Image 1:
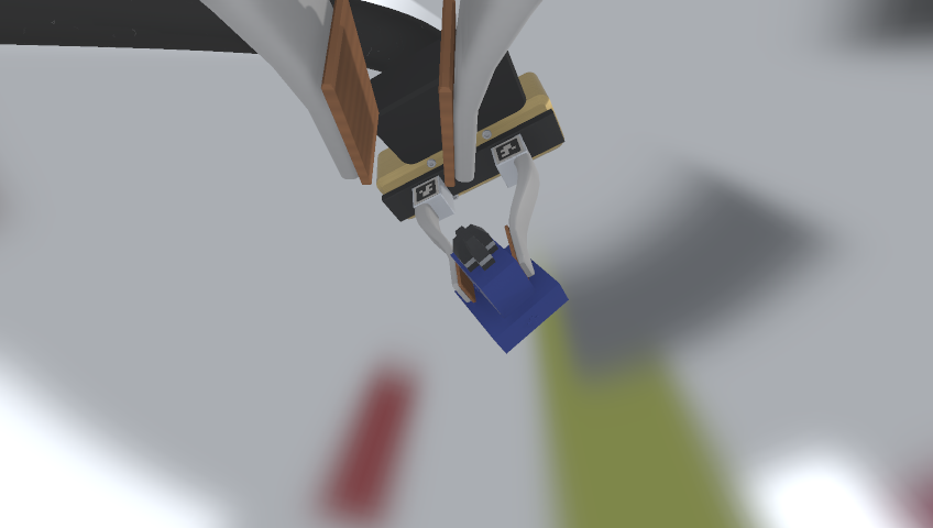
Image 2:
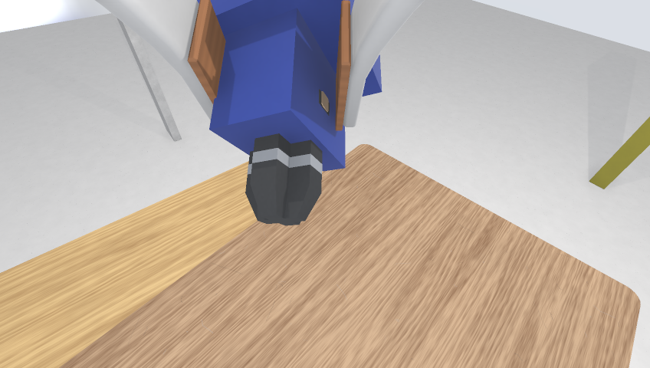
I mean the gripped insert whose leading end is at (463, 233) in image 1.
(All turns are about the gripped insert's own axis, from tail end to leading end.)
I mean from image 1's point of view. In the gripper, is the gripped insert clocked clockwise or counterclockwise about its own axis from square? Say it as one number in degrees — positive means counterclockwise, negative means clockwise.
24

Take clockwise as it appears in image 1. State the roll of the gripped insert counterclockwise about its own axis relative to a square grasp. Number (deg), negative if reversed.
24

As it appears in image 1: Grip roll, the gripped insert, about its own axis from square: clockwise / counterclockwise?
counterclockwise

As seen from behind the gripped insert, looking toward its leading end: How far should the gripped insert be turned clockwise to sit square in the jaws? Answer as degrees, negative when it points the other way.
-24
